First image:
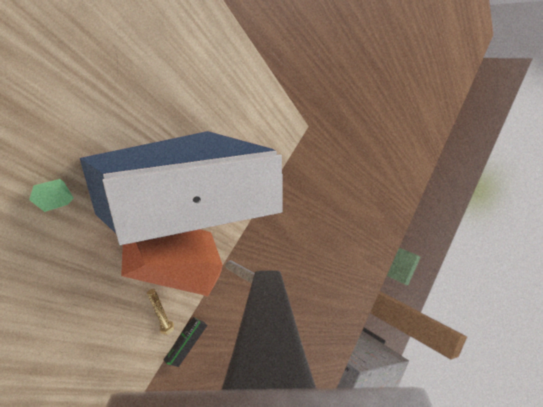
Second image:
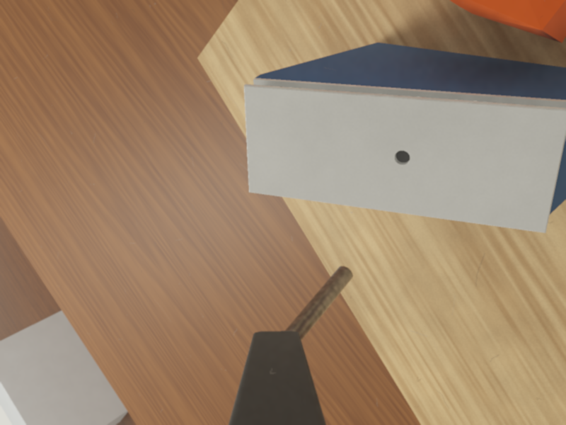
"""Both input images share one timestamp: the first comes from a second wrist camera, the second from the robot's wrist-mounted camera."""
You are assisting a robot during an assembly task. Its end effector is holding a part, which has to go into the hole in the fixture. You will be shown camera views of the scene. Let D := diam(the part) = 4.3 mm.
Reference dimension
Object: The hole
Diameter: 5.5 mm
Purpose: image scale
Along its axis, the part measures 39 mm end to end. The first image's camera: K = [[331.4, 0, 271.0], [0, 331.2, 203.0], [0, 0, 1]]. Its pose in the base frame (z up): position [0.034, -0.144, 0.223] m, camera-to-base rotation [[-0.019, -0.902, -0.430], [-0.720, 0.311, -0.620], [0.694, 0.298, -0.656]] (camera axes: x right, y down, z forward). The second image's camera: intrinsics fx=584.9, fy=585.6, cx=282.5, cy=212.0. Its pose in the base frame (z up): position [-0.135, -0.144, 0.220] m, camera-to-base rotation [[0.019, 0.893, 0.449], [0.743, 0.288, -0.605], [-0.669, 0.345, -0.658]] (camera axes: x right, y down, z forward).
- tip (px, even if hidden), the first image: (228, 264)
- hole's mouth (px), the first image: (196, 200)
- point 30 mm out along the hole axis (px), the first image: (206, 219)
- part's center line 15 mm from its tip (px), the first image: (246, 274)
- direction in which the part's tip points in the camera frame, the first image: [-0.60, -0.14, 0.79]
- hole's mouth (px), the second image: (402, 157)
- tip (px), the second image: (346, 271)
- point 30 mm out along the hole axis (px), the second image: (386, 190)
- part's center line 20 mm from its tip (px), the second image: (302, 324)
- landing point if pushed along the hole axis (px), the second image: (401, 159)
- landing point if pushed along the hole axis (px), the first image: (197, 198)

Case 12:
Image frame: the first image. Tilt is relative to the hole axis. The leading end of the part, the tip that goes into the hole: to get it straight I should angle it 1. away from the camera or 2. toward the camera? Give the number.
2

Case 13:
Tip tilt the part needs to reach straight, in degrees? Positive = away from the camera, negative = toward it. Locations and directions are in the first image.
-7°

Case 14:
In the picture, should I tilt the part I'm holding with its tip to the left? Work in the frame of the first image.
No

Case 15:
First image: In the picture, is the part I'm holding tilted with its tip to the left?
Yes

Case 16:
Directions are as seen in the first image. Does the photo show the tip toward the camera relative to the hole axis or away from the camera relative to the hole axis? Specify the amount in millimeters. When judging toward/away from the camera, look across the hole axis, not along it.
toward, 0.6 mm

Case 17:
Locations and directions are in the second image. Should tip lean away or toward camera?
away

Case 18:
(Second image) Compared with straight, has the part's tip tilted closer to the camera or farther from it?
Closer to the camera.
